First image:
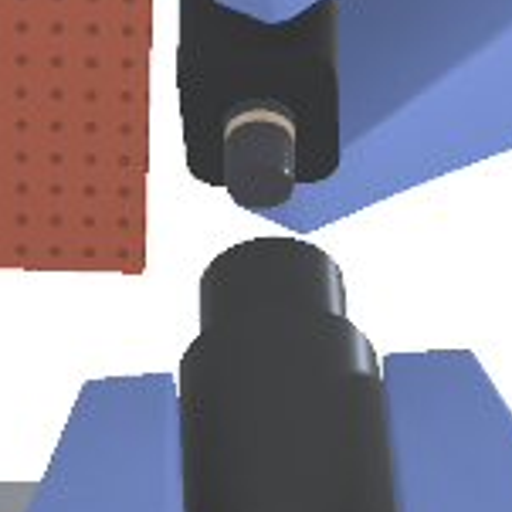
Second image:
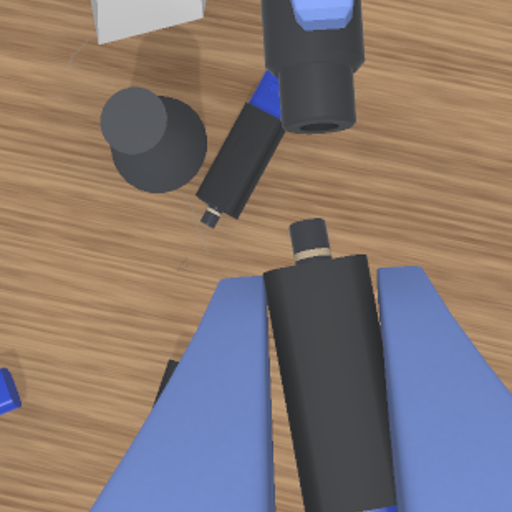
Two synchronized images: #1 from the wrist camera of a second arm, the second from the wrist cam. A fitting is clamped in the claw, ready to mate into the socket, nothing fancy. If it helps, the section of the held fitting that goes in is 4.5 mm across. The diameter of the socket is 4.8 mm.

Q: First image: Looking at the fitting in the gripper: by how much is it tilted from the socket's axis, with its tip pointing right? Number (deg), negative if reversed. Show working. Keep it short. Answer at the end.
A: Tip at [260, 187]
10 mm back along its center line: [259, 71]
If it were straight, that would be at [251, 84]
The difference has a component of 8.9 px right
At about 15.23 px/mm, that's 8.9 / 15.23 = 0.6 mm
Its rear end leans asin(0.6 / 10) = 3° that way, so its tip points left
Answer: -3

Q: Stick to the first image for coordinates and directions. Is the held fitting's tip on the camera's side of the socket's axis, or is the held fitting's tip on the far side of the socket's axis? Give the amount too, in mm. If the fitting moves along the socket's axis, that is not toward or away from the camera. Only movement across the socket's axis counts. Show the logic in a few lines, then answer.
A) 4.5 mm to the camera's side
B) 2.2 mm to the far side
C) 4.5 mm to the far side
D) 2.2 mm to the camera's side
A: The first image: tip at [260, 187], socket at [270, 285]
The second image: tip at [306, 222], socket at [319, 127]
Let g be the gap along the axis, d the offset away from the first image's camera, and s the offset to the right in the first image
s ≈ -0.2 mm
In the first image it looks 6.3 mm out along the axis: 0.7 g - 0.72 d = 6.3
In the second image it looks 11.1 mm out along the axis: 0.98 g - 0.2 s = 11.1
Solving: g = 11.3 mm, d = 2.2 mm
Answer: B

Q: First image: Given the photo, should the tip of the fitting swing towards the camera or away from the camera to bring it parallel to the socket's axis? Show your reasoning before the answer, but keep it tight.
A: Tip at [260, 187]
10 mm back along its center line: [259, 71]
If it were straight, that would be at [251, 84]
The difference has a component of 13.4 px towards the camera
At about 11.89 px/mm, that's 13.4 / 11.89 = 1.1 mm
Its rear end leans asin(1.1 / 10) = 6° that way, so its tip points away from the camera
Answer: towards

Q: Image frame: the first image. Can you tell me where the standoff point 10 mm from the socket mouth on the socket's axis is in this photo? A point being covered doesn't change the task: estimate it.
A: [261, 174]

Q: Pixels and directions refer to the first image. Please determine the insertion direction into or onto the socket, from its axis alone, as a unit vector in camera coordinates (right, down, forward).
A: [0.06, 0.78, -0.63]

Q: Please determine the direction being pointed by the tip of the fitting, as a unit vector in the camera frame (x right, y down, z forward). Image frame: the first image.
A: [0.00, 0.85, -0.53]

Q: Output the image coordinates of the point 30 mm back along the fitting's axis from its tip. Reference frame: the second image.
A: [351, 471]

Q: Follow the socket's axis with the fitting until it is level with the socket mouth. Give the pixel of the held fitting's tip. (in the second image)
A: [300, 128]

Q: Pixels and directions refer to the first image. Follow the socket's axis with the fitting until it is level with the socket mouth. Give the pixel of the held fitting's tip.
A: [270, 312]
